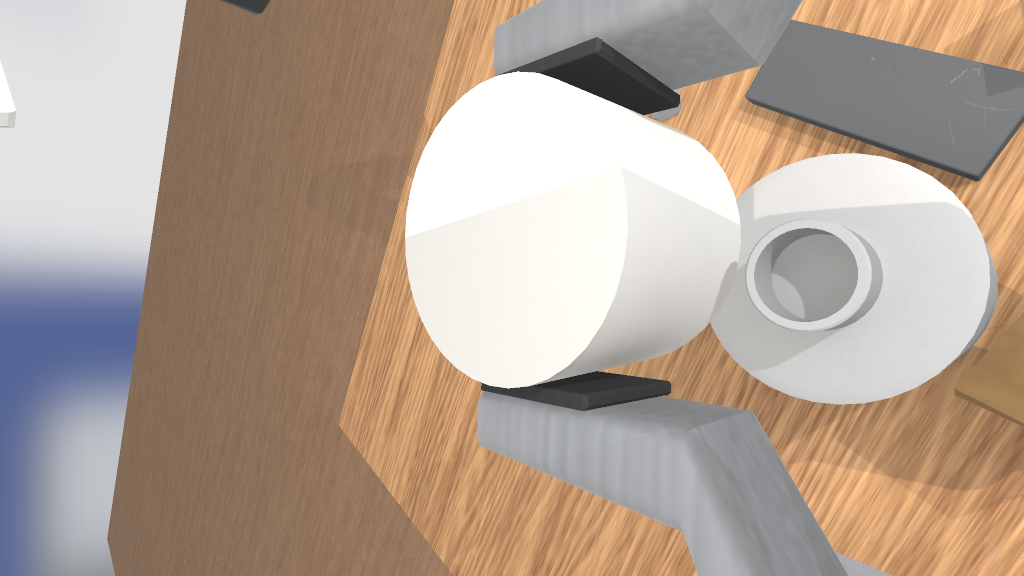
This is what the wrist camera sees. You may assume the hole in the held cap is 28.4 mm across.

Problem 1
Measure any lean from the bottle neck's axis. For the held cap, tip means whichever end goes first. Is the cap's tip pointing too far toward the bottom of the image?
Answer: No

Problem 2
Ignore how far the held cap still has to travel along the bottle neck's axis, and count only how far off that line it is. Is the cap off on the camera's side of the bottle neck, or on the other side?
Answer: the other side

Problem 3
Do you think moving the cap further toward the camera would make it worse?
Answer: No

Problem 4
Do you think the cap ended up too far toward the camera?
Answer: No
